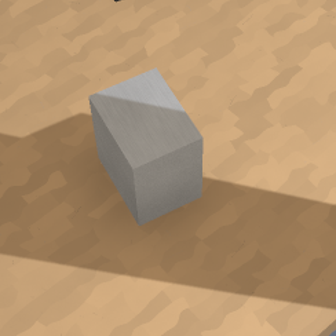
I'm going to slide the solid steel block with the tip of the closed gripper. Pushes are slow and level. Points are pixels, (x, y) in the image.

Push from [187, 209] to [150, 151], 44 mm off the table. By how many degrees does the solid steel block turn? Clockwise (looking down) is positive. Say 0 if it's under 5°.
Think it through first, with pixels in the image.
In the image, it goes mostly up.
The center of mass is at [147, 148]. Projected to the push's height, it's at [147, 142].
The push's line passes through the center of mass.
Pushing up, through the center of mass, slides it with almost no turn.
Answer: 0
